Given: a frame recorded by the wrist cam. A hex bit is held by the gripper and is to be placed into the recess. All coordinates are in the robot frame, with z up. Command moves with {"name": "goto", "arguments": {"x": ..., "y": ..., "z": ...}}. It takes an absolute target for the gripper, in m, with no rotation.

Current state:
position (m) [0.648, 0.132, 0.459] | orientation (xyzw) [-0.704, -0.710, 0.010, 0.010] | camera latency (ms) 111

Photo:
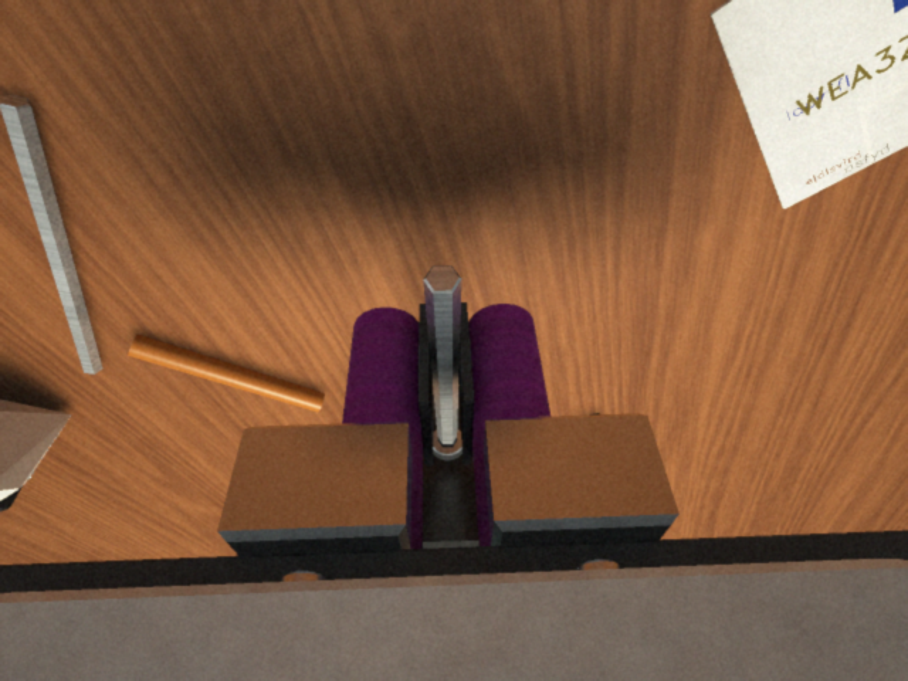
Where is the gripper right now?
[0.648, 0.132, 0.459]
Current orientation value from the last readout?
[-0.704, -0.710, 0.010, 0.010]
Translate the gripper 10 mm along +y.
{"name": "goto", "arguments": {"x": 0.648, "y": 0.142, "z": 0.459}}
